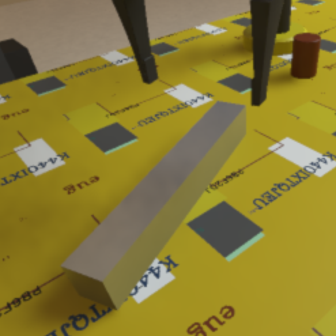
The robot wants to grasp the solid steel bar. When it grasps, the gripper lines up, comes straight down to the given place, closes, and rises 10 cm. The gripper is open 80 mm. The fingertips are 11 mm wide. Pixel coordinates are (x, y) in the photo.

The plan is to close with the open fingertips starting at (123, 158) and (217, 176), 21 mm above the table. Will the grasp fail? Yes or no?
No
